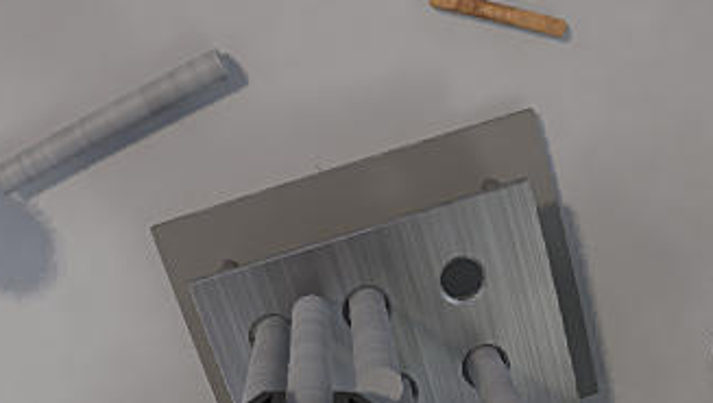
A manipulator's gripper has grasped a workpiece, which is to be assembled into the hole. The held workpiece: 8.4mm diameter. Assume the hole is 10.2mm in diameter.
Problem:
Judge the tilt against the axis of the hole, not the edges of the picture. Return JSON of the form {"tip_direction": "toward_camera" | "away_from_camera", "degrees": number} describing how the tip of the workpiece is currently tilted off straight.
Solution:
{"tip_direction": "toward_camera", "degrees": 6}
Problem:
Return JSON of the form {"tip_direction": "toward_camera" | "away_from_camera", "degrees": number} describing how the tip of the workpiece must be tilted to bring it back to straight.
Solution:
{"tip_direction": "away_from_camera", "degrees": 6}
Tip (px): (311, 312)
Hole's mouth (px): (462, 280)
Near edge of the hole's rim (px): (458, 260)
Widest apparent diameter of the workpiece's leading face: 38 px
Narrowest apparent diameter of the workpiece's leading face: 34 px
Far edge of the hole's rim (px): (466, 300)
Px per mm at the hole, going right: 4.3
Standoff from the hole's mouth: 0.65 cm
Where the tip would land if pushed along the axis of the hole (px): (311, 302)
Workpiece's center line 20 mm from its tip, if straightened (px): (310, 346)
